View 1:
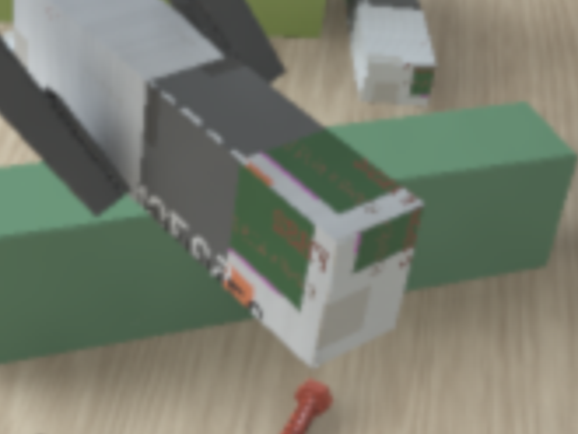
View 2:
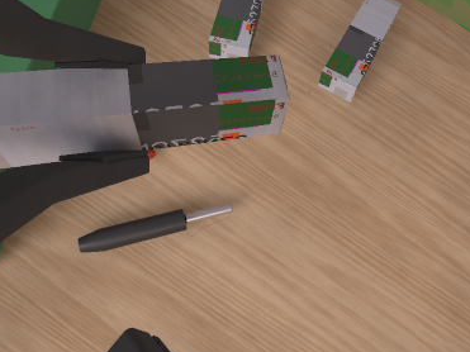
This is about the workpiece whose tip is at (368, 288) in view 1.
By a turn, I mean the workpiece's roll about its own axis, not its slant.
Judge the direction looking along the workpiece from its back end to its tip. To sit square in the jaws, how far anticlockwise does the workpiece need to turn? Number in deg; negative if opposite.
-31

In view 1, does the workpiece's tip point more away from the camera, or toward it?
toward

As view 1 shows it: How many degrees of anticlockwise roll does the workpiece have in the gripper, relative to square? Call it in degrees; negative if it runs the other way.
-31
